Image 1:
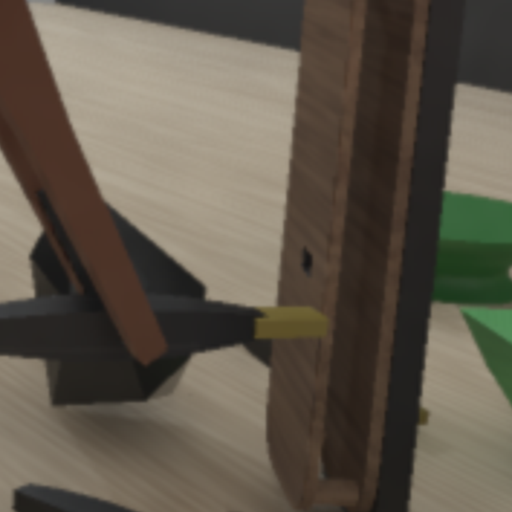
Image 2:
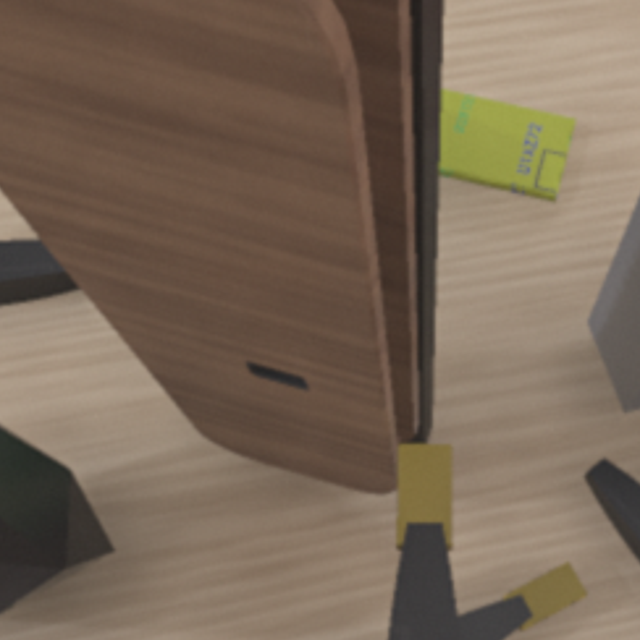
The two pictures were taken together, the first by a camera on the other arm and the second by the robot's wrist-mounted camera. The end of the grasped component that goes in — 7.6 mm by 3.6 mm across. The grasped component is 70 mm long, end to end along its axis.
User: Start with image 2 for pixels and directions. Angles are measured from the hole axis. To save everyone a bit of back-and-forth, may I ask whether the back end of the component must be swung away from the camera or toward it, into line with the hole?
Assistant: Away

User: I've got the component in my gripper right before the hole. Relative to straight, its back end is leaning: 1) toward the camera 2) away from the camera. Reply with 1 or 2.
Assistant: 1

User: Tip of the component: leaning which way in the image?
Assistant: Left

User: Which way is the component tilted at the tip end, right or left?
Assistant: Left

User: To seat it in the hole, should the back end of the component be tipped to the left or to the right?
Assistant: left

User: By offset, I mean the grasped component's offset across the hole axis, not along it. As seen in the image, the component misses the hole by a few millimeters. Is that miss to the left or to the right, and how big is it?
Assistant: To the right, 22 mm
